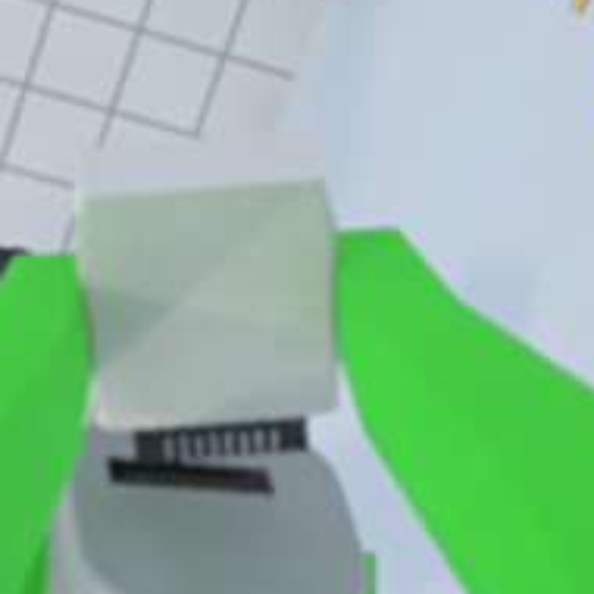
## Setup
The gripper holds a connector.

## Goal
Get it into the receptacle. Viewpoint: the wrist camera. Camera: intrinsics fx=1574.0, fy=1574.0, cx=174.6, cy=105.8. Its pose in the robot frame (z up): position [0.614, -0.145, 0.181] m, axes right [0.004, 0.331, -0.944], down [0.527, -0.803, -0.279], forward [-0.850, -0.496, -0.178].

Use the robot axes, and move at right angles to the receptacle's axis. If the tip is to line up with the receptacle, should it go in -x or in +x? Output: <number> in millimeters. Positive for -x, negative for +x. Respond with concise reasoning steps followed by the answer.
Move right ≈ -2.1 mm, along [0.27, 0.07, -0.96]
Move away from the camera ≈ -0.8 mm, along [-0.96, 0.02, -0.27]
x: -2.1 × 0.27 + -0.8 × -0.96 = 0.2 mm
Final answer: -0.2
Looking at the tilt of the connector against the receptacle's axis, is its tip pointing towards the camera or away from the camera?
Away
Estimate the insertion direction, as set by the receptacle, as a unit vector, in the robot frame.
[0.00, -1.00, -0.08]
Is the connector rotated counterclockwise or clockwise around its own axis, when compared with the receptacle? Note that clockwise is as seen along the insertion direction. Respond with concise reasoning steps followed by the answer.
Across its tip, its midline runs from [135, 452] to [307, 439]
Matched to the receptacle, that would run from [136, 460] to [306, 431]
So it's rolled about 7° clockwise
Final answer: Clockwise
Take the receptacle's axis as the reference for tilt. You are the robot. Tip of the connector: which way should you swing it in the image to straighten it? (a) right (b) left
b
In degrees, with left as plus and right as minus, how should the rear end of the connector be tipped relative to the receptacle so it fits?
-18°
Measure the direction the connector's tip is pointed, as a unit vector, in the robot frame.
[-0.03, -0.92, -0.40]
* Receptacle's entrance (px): [190, 475]
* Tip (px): [221, 446]
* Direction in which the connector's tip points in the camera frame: [0.07, 0.83, 0.55]
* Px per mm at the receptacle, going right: 8.6
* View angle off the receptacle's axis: 47°
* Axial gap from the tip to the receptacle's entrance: 5.3 mm
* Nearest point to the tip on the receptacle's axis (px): [203, 443]
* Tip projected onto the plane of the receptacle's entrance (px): [209, 478]
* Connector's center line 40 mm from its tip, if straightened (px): [327, 169]
